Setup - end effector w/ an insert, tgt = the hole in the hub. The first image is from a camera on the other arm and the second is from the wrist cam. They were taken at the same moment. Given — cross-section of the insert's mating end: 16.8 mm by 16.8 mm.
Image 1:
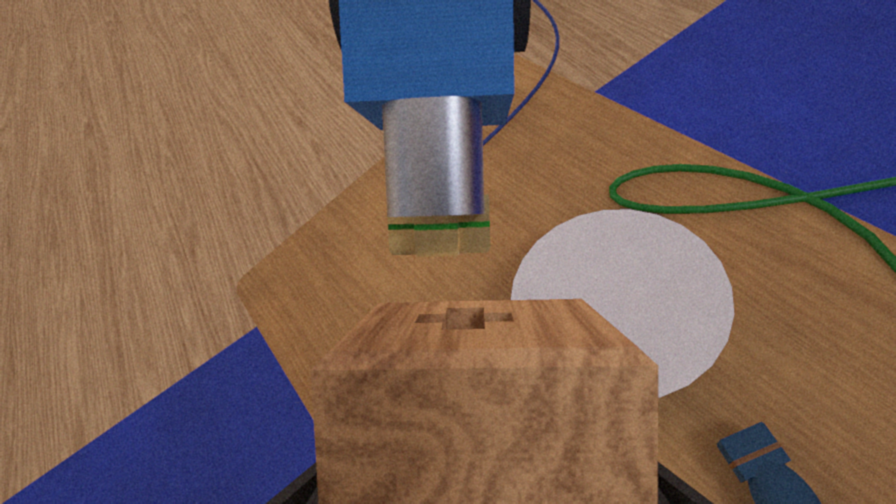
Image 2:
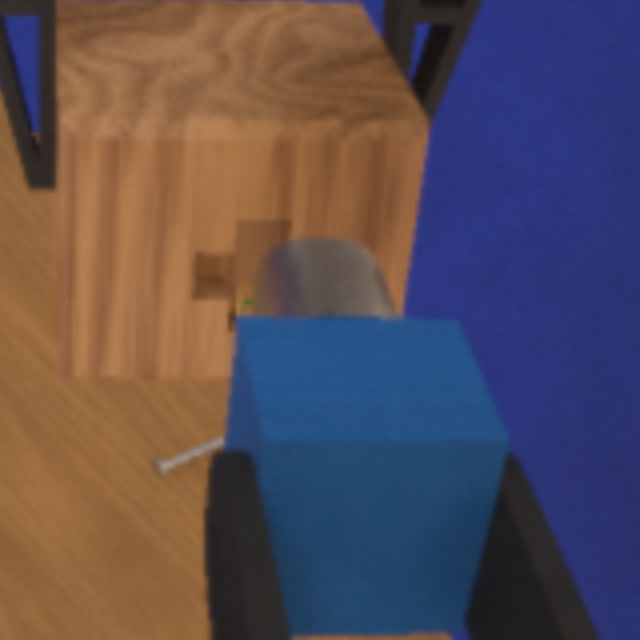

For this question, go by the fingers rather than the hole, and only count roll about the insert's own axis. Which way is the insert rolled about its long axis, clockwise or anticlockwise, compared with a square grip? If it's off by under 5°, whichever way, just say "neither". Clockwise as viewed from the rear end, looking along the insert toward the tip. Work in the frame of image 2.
neither

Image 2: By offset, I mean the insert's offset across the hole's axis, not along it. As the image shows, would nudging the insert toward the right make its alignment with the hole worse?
Yes

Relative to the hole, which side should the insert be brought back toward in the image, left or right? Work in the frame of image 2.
Left

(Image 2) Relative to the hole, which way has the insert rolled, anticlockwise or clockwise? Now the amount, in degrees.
0°

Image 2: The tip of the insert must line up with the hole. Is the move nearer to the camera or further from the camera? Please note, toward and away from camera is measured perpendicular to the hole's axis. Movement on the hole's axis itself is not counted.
further

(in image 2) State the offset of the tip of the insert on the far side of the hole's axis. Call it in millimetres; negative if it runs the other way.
-2

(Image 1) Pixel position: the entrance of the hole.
(464, 317)

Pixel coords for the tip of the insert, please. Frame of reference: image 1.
(441, 252)

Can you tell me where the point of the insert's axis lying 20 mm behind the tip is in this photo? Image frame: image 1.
(437, 134)

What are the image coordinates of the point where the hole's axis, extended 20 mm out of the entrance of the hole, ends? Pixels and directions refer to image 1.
(460, 206)

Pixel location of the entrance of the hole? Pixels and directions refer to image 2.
(259, 277)

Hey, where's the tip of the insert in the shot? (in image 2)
(302, 306)

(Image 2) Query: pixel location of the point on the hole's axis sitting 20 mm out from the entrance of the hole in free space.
(280, 361)

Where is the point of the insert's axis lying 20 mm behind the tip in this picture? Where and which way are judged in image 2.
(329, 399)

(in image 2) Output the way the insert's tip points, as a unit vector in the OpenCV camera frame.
[0.00, -0.61, 0.79]

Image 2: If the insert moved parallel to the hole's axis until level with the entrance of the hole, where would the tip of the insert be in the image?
(287, 257)

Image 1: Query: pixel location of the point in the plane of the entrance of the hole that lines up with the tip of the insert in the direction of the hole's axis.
(443, 321)

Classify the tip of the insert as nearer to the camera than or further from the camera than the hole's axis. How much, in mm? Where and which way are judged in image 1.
nearer, 3 mm

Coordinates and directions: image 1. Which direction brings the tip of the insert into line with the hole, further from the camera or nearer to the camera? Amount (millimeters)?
further, 3 mm
